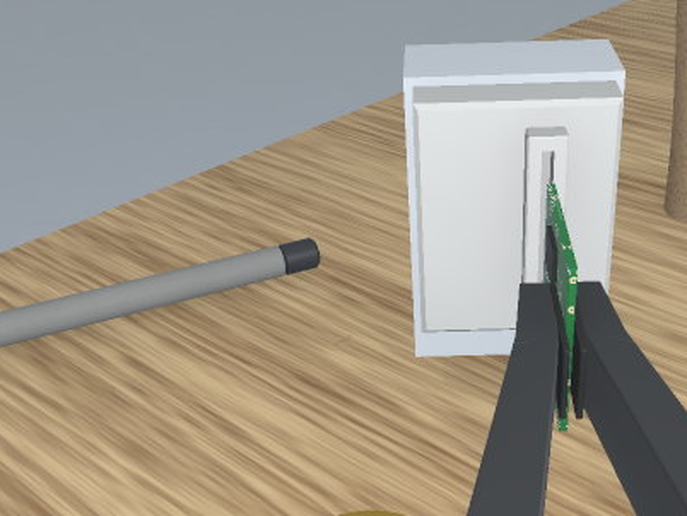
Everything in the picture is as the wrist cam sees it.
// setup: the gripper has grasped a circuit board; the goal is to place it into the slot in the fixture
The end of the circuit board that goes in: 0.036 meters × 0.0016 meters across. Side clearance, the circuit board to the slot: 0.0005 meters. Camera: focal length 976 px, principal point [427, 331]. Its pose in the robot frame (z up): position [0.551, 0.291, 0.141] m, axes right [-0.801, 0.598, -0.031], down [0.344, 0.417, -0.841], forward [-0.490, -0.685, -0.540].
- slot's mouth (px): [545, 231]
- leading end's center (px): [547, 262]
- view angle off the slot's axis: 28°
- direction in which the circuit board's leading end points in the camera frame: [-0.01, -0.56, 0.83]
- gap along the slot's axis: 11 mm
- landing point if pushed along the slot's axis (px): [542, 237]
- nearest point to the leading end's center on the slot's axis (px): [550, 255]

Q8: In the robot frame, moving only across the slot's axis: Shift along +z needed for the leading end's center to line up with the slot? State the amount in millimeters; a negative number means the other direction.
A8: 2

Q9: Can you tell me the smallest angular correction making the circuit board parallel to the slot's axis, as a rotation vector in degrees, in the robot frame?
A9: [1, -1, 0]

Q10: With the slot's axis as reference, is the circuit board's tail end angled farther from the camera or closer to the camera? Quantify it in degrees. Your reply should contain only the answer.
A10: 2° farther

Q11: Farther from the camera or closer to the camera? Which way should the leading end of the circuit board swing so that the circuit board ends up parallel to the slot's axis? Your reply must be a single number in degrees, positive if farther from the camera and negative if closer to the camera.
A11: 2

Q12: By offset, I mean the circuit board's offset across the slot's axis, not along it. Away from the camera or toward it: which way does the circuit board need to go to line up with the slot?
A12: toward

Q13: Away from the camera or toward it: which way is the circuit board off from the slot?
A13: away

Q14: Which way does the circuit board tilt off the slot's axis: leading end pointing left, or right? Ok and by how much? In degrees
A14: 0°
